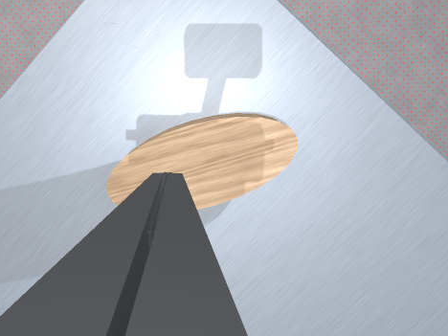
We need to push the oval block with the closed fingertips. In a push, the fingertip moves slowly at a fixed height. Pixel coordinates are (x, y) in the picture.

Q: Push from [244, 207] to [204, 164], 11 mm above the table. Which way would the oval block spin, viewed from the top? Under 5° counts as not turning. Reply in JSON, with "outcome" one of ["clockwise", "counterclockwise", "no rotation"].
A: {"outcome": "no rotation"}
